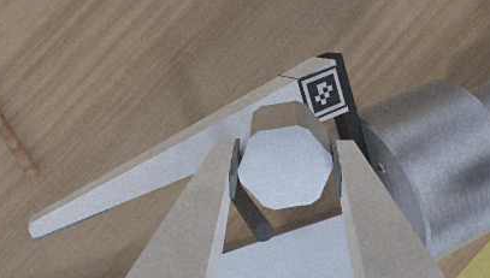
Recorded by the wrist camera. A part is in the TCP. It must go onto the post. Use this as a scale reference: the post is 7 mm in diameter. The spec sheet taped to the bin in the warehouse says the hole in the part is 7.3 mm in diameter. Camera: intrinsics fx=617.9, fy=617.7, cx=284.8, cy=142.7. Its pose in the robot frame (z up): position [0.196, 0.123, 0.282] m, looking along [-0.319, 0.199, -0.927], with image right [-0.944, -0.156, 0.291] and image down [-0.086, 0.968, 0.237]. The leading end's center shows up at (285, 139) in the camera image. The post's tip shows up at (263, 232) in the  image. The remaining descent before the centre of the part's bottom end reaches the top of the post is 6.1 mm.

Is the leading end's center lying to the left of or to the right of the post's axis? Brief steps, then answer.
Leading end at (285, 139), post at (263, 232)
Gap along the axis ≈ 6.1 mm
Pushed straight on, it lands at (279, 135)
Its miss has a component of 16.6 px right
Scale that way ≈ 2.84 px/mm
Offset = 16.6 / 2.84 = 5.8 mm
Answer: Right
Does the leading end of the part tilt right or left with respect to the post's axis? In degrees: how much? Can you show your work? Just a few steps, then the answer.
Leading end at (285, 139)
20 mm back along its center line: (285, 166)
If it were straight, that would be at (304, 155)
The difference has a component of 18.5 px left
At about 3.22 px/mm, that's 18.5 / 3.22 = 5.7 mm
Its back end leans asin(5.7 / 20) = 17° that way, so its leading end points right
Answer: 17° right
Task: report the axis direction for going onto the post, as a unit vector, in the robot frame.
[0.00, 0.00, -1.00]
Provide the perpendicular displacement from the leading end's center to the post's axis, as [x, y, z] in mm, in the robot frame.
[0.2, 34.5, 0.0]
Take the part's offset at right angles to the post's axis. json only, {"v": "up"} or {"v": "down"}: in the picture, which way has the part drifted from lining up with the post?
{"v": "up"}
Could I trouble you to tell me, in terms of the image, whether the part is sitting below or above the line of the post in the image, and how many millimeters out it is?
Above, 34.0 mm
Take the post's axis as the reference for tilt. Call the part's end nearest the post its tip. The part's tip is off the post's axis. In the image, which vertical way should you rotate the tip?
Down
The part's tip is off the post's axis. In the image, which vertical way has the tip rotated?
Up
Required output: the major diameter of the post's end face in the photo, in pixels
20
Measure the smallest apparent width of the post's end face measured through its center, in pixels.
18
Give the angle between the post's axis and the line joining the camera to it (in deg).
27
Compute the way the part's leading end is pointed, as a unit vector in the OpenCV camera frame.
[0.00, -0.40, 0.92]
